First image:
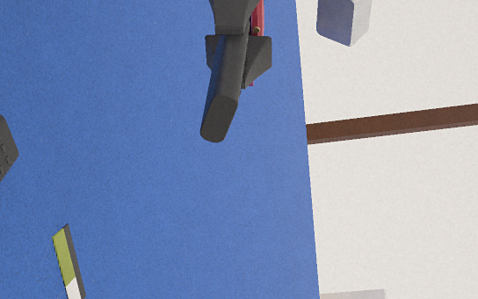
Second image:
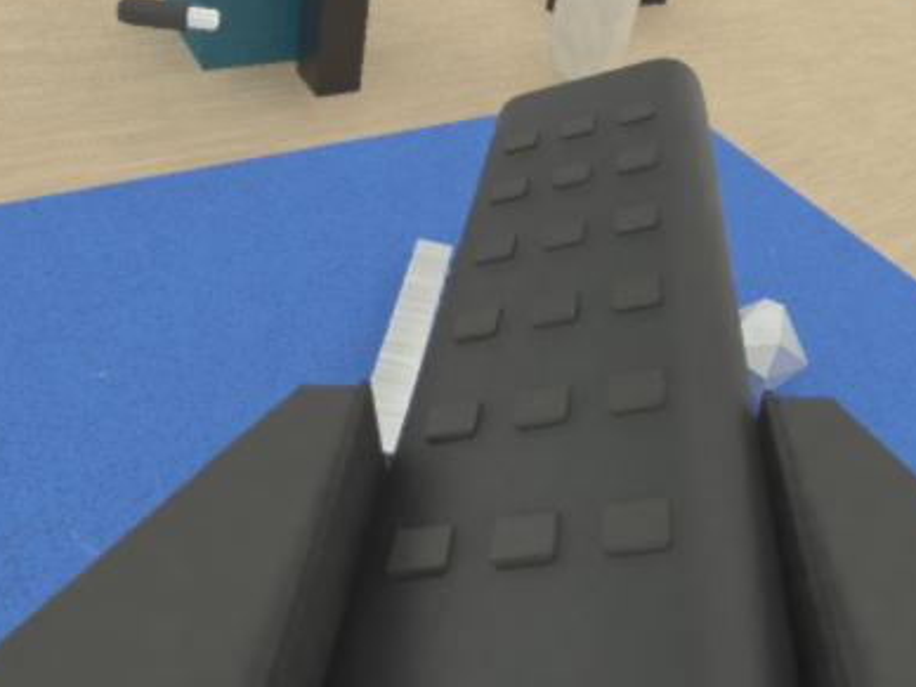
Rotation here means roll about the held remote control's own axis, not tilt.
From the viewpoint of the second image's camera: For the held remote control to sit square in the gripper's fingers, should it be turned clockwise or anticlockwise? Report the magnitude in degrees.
20° clockwise
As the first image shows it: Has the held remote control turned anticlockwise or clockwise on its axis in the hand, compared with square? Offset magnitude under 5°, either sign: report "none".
clockwise
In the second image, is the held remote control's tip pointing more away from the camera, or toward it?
away
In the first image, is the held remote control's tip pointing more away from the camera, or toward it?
toward
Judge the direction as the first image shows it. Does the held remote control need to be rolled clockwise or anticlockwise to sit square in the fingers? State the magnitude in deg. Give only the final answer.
20° anticlockwise
